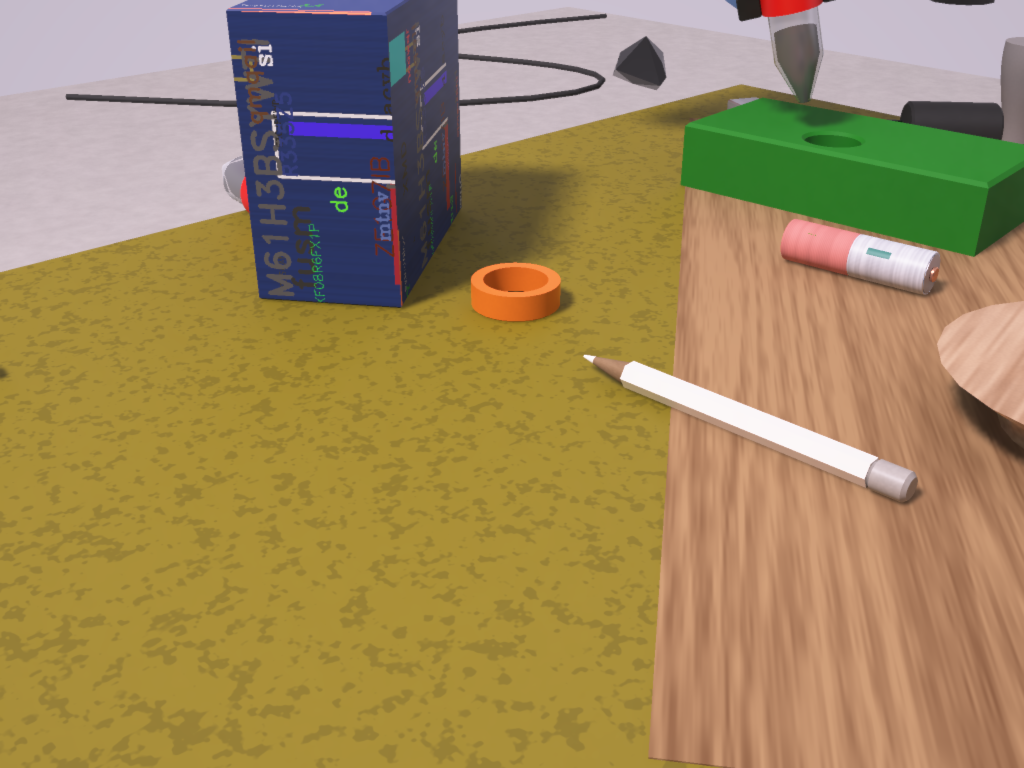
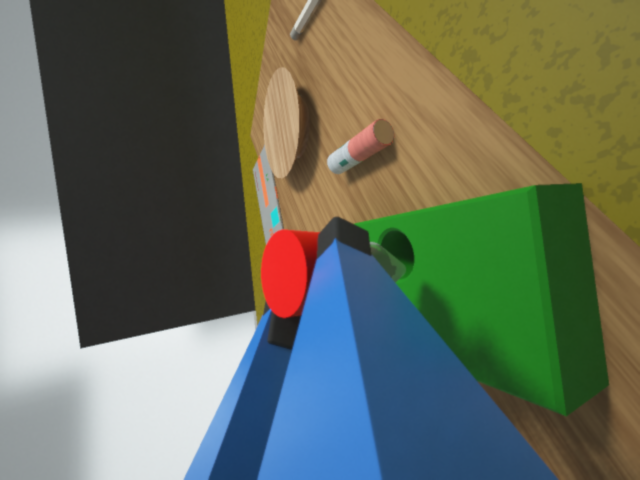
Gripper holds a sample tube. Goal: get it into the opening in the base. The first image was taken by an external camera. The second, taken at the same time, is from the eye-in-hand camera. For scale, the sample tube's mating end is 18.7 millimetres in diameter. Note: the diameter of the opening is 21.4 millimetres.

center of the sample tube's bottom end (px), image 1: (804, 101)
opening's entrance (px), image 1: (833, 139)
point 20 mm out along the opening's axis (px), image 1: (840, 86)
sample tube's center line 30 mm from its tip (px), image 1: (794, 23)
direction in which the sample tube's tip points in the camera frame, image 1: [0.24, 0.87, 0.42]
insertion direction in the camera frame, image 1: [0.00, 0.88, 0.47]
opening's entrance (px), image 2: (393, 255)
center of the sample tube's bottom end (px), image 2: (400, 269)
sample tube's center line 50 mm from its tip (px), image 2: (281, 272)
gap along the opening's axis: 11.3 mm
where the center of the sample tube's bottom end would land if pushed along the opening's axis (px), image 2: (423, 264)
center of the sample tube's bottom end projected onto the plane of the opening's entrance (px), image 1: (801, 129)
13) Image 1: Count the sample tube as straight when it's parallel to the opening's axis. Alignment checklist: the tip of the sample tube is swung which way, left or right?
right
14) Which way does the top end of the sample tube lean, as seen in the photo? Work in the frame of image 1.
Left
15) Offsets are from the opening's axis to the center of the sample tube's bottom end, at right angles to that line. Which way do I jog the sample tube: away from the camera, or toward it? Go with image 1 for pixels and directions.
toward
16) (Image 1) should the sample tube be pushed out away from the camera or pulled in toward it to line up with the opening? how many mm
pulled in toward the camera, 10.5 mm
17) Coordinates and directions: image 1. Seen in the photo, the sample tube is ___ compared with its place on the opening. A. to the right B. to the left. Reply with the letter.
B
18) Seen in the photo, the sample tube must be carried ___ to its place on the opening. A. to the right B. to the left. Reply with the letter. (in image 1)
A
